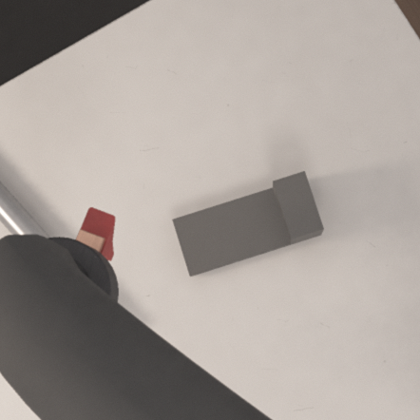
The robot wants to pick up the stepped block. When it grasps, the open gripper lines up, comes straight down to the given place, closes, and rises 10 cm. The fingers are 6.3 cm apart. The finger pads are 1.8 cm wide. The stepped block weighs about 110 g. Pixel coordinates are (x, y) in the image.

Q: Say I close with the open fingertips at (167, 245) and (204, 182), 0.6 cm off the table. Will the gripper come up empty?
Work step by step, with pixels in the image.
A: Way in: clear.
The fingers overlap it by 0.7 cm from their tips.
They meet a corner or a slope.
That's too steep for friction to hold.
Answer: Yes
